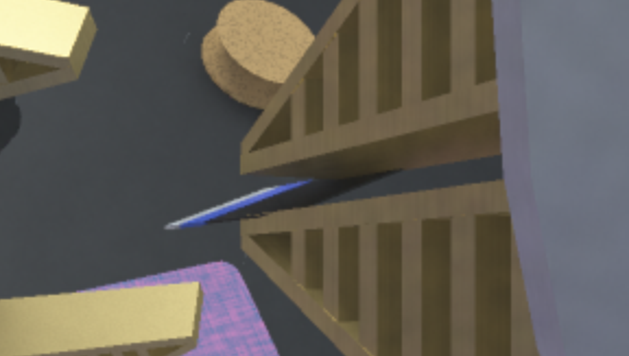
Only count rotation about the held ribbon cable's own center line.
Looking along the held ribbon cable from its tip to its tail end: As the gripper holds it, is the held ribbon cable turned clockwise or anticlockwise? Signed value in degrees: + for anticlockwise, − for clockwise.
-19.8
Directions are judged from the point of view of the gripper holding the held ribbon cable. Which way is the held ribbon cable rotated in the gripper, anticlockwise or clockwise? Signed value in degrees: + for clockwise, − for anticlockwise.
-19.8
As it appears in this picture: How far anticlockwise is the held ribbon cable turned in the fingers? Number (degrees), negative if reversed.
19.8
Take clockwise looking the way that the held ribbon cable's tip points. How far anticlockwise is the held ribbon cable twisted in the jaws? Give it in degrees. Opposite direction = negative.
19.8
